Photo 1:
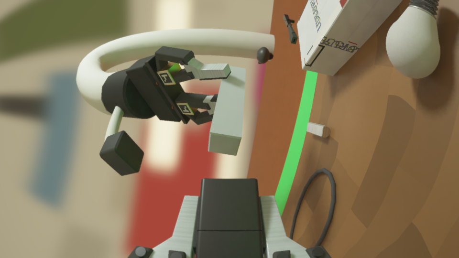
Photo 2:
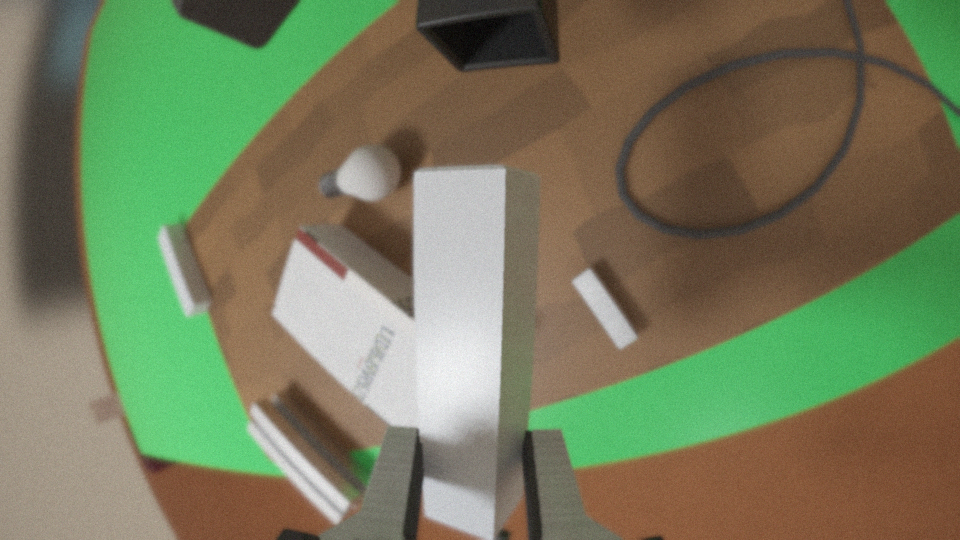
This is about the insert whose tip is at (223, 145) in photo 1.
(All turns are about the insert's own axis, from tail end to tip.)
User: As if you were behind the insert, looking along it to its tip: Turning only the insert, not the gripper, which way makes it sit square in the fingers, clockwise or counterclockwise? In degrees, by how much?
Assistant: clockwise, 27 degrees
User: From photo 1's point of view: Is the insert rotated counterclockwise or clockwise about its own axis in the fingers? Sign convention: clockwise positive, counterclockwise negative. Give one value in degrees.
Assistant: 27
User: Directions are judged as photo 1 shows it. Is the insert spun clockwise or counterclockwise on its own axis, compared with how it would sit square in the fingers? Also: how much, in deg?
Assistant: clockwise, 27 degrees
